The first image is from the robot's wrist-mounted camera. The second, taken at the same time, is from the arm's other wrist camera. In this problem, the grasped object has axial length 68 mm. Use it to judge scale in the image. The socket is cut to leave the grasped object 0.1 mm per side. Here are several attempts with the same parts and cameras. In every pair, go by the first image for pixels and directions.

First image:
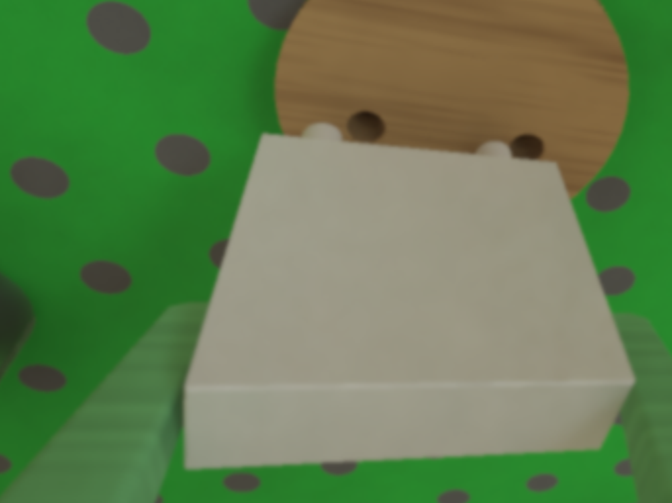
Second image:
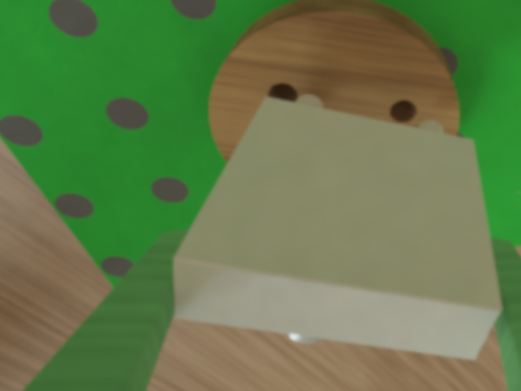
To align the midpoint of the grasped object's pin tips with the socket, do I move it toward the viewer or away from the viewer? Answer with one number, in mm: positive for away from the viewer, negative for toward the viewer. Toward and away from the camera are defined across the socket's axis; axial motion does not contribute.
+1
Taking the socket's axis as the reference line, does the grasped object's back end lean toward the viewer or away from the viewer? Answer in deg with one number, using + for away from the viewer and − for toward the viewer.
+1
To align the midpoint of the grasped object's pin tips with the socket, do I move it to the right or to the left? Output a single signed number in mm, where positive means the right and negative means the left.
+9
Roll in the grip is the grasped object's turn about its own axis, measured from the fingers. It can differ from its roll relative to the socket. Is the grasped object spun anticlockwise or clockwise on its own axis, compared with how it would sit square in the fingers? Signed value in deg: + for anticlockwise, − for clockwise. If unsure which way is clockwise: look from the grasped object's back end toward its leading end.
-6
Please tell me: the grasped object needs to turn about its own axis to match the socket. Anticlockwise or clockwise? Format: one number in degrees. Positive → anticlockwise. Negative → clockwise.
+2
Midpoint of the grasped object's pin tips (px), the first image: [410, 146]
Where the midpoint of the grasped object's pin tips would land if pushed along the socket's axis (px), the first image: [412, 133]

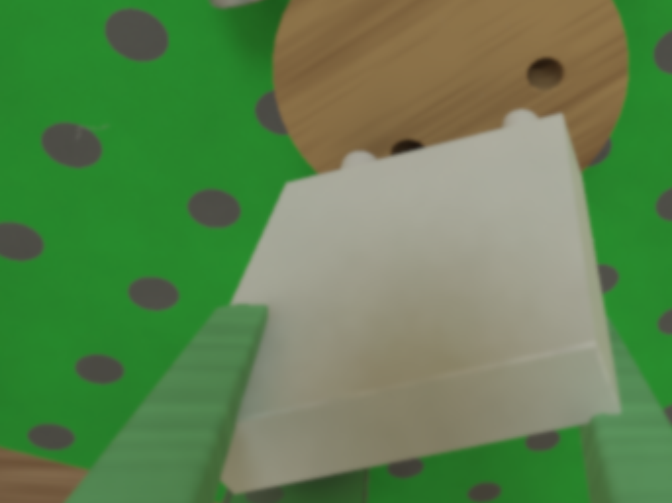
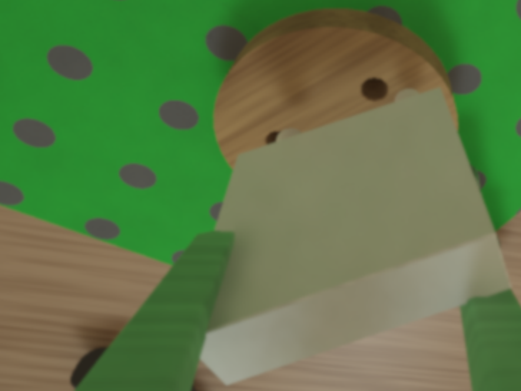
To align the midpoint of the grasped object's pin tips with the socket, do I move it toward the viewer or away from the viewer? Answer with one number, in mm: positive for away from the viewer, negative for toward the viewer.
-4
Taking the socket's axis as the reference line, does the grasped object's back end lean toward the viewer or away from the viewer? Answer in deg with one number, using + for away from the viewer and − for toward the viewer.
+3
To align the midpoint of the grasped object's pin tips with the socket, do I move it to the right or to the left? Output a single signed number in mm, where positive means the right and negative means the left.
+9
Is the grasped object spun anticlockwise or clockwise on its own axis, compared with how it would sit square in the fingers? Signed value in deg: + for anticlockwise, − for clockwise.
+25
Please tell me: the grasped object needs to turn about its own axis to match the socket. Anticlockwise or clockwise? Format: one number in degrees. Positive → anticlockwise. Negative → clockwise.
+15
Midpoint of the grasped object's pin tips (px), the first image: [440, 144]
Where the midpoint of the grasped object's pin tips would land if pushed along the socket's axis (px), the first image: [440, 130]

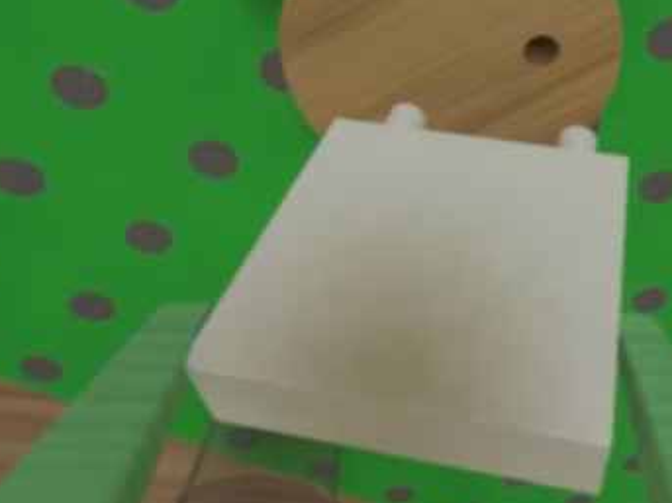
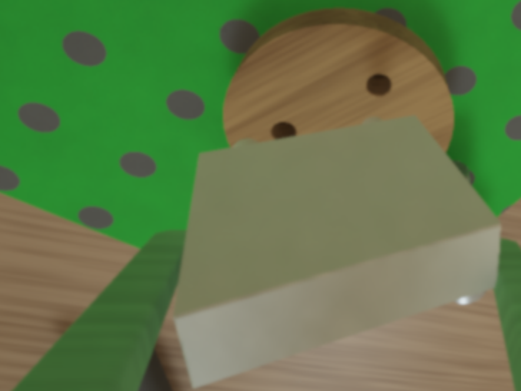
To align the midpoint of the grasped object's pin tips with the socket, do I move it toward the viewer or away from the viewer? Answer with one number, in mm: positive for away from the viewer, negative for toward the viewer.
-1
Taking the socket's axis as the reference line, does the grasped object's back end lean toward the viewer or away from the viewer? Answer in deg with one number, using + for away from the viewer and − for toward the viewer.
+8
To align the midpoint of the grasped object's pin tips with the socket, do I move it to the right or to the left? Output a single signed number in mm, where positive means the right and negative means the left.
-4
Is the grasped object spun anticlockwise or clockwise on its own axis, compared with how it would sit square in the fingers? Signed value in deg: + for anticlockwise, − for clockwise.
+9
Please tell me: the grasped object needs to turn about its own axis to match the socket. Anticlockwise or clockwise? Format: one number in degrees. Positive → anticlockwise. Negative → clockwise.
+29
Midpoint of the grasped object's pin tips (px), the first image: [492, 127]
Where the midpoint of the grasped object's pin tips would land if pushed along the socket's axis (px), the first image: [488, 89]

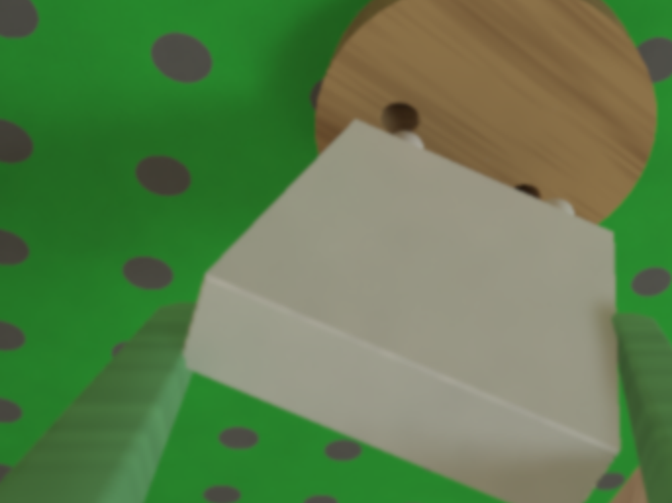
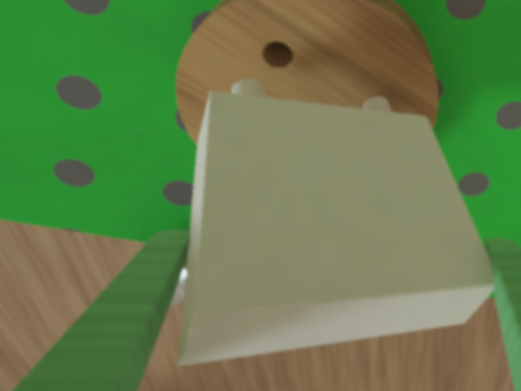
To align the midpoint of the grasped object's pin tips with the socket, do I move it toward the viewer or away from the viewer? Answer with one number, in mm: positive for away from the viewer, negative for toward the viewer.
-1
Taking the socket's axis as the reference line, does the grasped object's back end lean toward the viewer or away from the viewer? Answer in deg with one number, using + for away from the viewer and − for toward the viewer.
-10
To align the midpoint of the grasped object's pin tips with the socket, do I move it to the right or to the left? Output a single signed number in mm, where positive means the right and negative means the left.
-4
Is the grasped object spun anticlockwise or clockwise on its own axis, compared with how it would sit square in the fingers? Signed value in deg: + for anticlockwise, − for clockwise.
-15
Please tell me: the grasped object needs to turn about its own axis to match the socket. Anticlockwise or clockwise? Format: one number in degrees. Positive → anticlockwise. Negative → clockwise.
-19
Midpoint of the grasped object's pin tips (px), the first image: [481, 179]
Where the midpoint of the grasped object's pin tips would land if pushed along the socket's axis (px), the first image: [480, 164]
